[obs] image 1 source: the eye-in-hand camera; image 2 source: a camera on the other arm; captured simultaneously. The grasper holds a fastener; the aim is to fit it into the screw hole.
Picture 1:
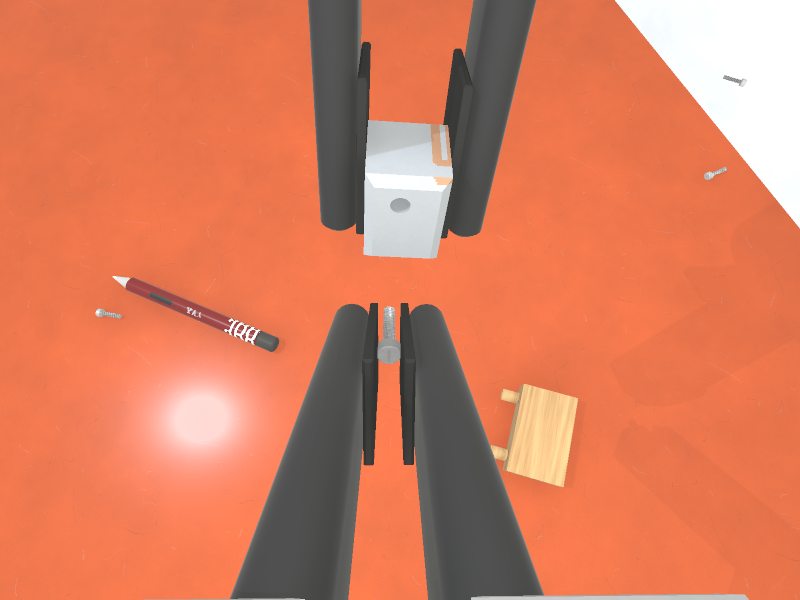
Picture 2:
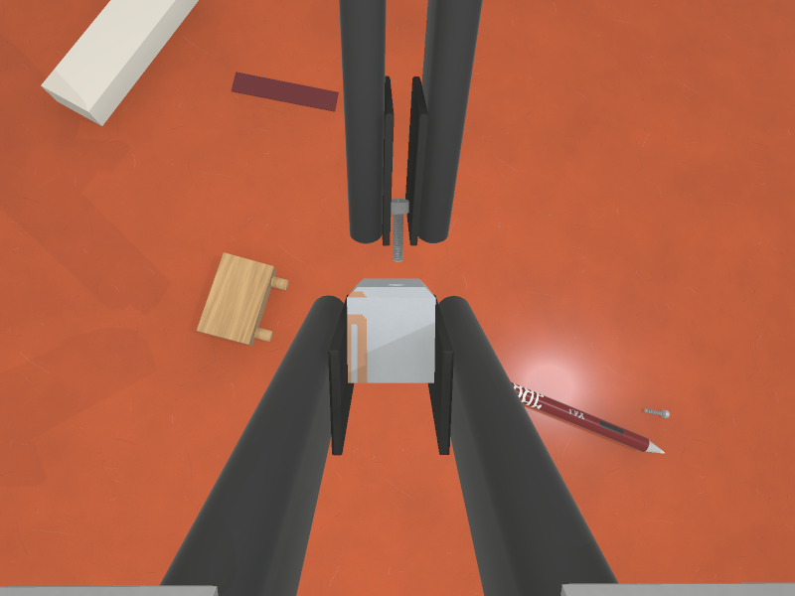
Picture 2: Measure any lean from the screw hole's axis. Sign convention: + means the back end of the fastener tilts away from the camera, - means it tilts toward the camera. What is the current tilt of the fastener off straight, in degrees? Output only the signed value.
-17
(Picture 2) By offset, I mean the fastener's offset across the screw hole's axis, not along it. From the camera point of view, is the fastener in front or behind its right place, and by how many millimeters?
Behind, 33.0 mm
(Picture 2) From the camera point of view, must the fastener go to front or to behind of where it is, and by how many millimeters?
To front, 33.0 mm
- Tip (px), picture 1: (389, 310)
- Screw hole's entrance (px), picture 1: (400, 205)
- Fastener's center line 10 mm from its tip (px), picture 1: (389, 336)
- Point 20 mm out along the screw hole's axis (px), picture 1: (400, 283)
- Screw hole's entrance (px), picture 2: (397, 284)
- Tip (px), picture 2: (397, 260)
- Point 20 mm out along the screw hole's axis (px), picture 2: (398, 187)
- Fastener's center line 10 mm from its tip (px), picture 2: (398, 225)
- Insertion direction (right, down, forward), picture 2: [0.00, 0.99, 0.12]
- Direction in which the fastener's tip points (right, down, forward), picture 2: [-0.01, 0.91, 0.41]
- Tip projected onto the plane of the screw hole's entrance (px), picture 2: (397, 273)
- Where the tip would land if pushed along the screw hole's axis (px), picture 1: (389, 298)
